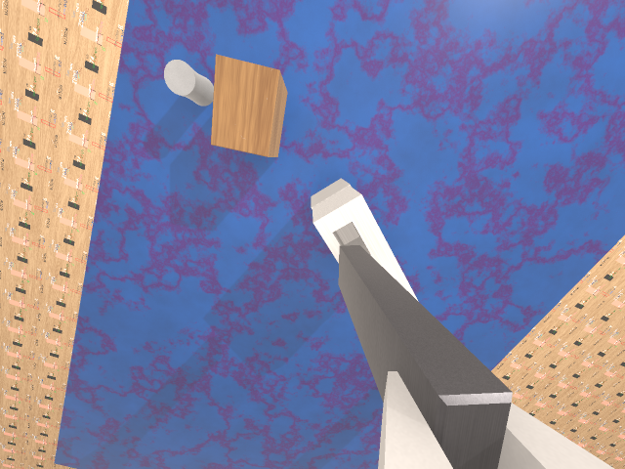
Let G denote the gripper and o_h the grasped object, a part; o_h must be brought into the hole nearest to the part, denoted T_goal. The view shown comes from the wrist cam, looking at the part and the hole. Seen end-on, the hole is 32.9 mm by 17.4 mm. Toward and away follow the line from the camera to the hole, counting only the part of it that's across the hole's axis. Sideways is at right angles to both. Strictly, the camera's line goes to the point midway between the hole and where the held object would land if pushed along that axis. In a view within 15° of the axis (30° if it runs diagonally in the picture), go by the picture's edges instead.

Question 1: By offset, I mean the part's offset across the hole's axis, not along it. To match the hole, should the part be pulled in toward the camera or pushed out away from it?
Pulled in
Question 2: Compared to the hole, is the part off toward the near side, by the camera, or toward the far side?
Toward the far side, 10.1 mm.
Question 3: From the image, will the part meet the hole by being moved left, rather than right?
No
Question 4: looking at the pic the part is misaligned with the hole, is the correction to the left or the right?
to the right
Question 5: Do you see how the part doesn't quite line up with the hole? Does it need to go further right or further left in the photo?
It needs to go further right.
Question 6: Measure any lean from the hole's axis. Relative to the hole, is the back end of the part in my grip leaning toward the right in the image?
Yes
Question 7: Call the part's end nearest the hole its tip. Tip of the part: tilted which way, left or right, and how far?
5° to the left
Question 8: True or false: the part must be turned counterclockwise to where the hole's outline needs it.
True
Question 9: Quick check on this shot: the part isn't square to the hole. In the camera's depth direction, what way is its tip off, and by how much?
Away from the camera, 6°
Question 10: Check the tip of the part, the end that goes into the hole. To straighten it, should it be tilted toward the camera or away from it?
Toward the camera
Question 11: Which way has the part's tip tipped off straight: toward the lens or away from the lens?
Away from the lens, by 6°.
